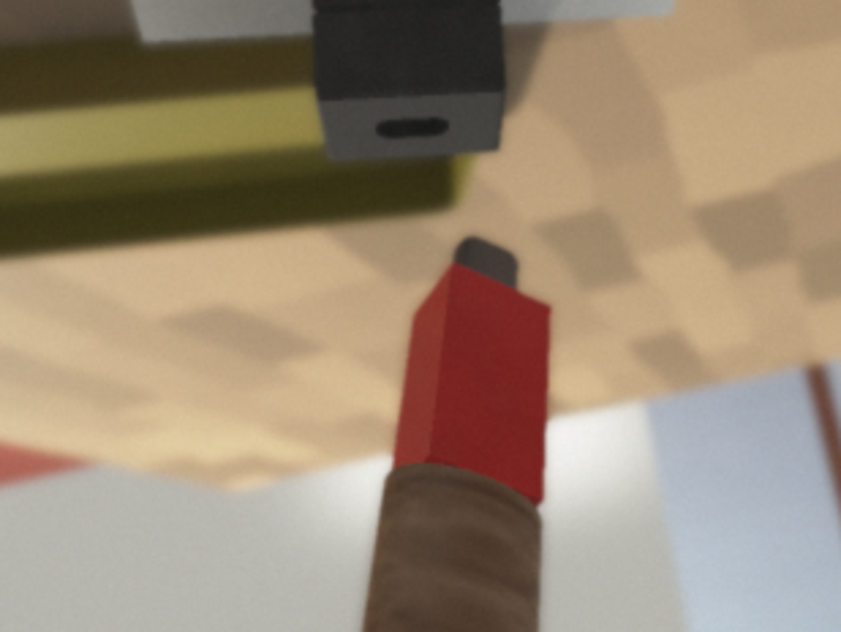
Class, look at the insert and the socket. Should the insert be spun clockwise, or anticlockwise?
anticlockwise

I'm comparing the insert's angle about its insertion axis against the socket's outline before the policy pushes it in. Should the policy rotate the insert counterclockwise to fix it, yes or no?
Yes.

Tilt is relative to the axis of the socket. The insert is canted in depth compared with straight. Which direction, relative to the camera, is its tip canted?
Away from the camera

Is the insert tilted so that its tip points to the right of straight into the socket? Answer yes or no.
yes

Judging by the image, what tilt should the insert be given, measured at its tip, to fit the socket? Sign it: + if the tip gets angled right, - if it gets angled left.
-7°

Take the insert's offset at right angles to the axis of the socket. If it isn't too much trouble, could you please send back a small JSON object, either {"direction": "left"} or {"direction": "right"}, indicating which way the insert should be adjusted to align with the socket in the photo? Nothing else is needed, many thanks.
{"direction": "left"}
